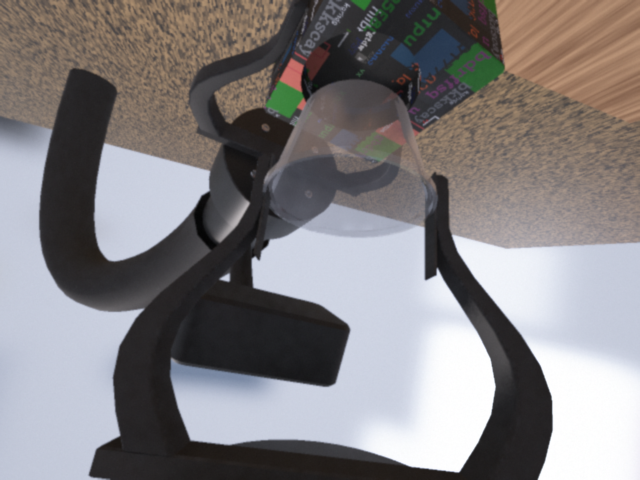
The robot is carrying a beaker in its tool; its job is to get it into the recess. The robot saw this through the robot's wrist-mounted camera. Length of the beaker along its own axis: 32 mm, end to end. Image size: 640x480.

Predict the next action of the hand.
It's lined up and straight, so push it straight in.
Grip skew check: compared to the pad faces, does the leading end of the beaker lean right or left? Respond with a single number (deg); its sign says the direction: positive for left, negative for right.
+0.2
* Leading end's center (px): (353, 124)
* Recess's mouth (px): (359, 89)
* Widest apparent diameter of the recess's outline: 120 px
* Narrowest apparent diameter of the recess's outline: 100 px
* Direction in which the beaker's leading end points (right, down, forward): [0.11, -0.93, 0.35]
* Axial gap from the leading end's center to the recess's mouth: 16.3 mm
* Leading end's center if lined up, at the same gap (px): (356, 125)
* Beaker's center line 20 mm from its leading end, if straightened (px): (349, 173)
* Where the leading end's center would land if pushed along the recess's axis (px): (357, 88)
